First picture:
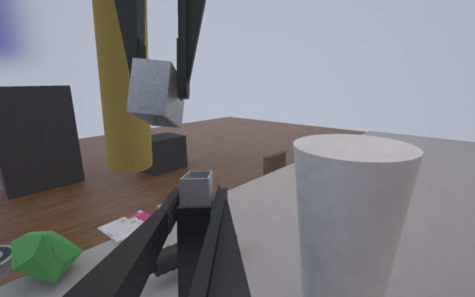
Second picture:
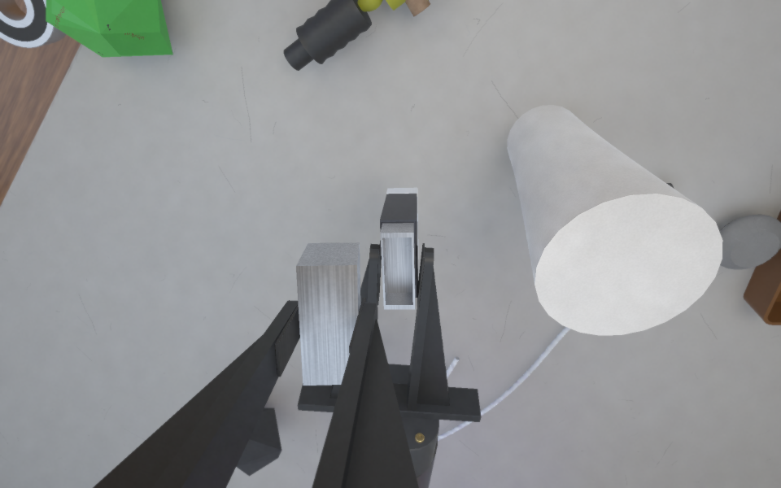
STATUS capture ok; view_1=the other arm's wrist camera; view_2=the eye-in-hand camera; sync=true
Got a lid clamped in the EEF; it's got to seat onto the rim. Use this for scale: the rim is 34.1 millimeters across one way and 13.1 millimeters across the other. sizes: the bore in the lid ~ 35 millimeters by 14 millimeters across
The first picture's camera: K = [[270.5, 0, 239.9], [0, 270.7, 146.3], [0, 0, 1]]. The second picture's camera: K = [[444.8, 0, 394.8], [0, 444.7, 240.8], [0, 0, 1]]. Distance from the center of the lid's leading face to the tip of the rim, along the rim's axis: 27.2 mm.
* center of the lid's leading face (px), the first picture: (157, 121)
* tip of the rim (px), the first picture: (197, 174)
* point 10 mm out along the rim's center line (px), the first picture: (197, 154)
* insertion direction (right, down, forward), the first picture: [0.01, 1.00, 0.02]
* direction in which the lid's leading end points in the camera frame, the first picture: [-0.08, 0.99, -0.08]
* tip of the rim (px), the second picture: (398, 272)
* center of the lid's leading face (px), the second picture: (335, 295)
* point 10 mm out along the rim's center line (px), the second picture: (397, 283)
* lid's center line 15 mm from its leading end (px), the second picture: (332, 313)
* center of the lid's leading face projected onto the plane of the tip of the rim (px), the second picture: (347, 264)
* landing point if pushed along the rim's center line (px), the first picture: (158, 174)
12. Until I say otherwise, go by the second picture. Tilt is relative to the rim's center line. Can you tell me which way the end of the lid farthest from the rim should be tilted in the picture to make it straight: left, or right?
Left
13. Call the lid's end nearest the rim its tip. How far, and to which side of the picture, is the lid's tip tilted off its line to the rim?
4° to the left
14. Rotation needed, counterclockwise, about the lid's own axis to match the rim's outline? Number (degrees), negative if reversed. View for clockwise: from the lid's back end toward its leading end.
+2
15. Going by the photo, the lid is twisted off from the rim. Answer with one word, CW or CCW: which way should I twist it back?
CCW
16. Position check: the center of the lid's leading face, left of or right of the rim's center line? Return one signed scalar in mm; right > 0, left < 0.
-20.7
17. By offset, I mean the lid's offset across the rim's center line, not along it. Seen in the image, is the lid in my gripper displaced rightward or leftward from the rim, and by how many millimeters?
Leftward, 20.7 mm
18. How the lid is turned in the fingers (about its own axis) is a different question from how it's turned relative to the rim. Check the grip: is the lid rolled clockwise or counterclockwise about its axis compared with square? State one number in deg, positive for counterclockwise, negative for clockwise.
0
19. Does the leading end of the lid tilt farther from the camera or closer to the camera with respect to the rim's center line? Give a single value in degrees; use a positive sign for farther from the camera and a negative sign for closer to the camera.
+7
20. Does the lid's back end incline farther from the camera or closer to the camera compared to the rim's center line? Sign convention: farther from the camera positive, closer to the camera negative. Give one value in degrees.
-7
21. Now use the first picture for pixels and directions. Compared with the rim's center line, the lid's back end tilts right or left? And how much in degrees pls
7° right
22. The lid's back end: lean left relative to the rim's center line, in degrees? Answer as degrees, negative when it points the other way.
-7
